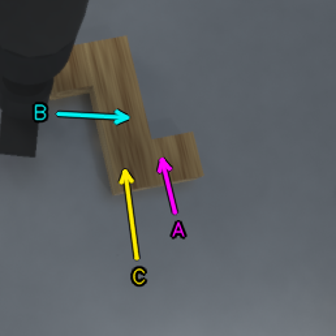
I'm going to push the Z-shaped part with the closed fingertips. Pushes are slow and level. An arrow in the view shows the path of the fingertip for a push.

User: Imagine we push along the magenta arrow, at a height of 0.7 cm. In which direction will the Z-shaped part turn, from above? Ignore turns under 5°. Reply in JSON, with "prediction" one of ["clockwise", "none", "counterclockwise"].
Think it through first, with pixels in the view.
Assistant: The push goes from (174, 212) to (162, 160).
In the view, it goes mostly up.
The center of mass is at (119, 115).
The push's line passes right of the center of mass.
Pushing up, right of the center of mass, turns it counterclockwise.
Answer: {"prediction": "counterclockwise"}
